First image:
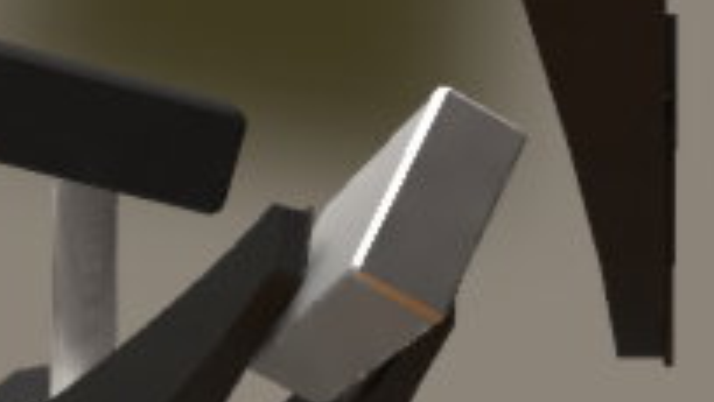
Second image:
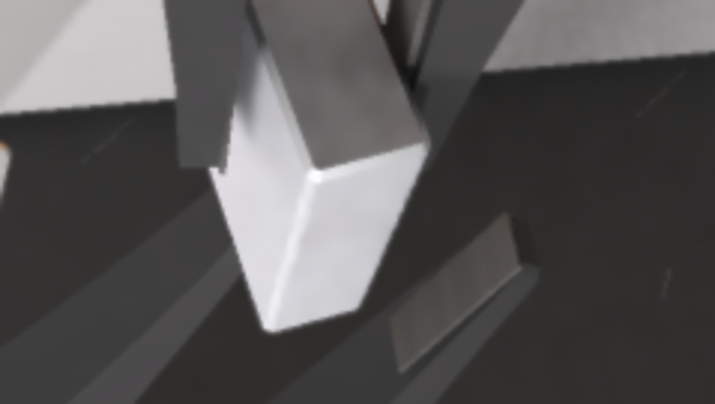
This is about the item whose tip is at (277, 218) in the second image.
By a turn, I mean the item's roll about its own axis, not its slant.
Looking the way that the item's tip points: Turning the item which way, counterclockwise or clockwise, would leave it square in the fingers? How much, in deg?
clockwise, 16.4°
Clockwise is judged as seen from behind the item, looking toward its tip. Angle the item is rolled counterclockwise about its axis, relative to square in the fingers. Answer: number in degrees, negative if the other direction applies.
16.4
